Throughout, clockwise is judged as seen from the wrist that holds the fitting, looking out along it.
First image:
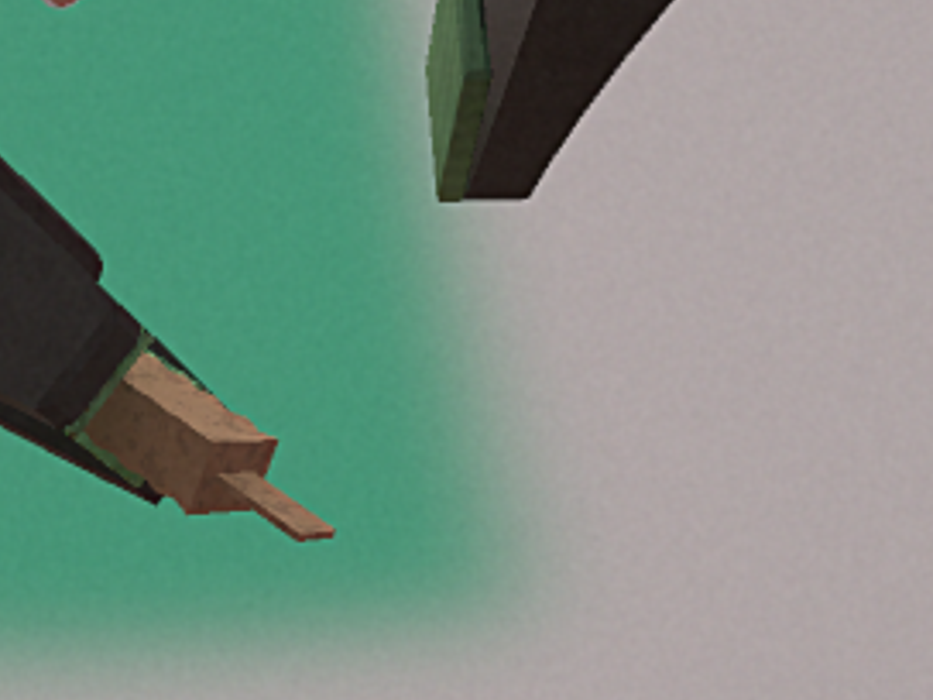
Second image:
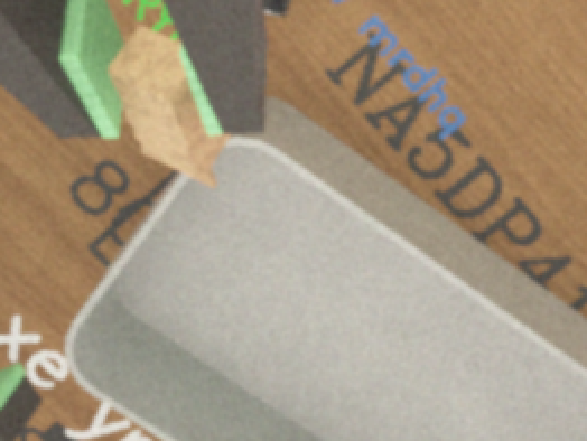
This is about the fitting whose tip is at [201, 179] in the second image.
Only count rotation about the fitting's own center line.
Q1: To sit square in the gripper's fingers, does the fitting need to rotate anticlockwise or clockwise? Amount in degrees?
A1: 28° anticlockwise
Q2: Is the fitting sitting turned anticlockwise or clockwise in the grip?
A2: Clockwise
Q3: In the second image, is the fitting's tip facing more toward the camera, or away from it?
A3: Away
